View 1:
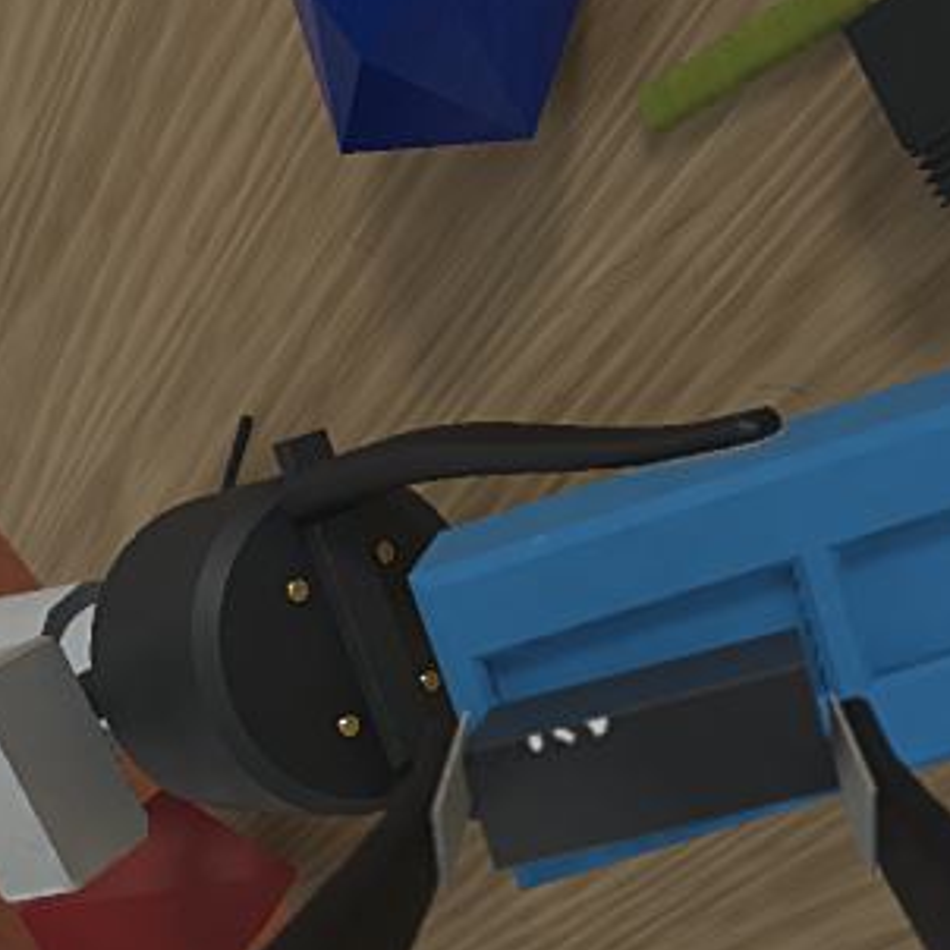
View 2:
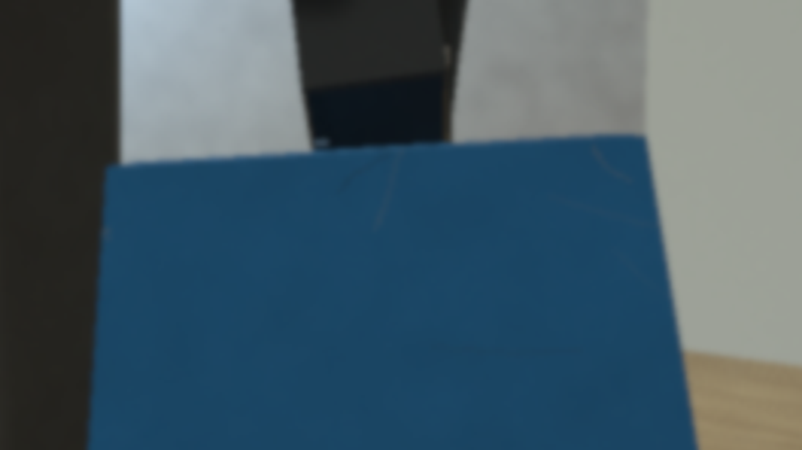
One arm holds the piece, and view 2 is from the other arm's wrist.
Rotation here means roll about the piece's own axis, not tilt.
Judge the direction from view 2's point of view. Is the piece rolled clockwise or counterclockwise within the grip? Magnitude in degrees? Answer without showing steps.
13° clockwise

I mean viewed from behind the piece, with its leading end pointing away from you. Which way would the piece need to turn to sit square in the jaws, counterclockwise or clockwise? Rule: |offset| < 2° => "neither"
Clockwise
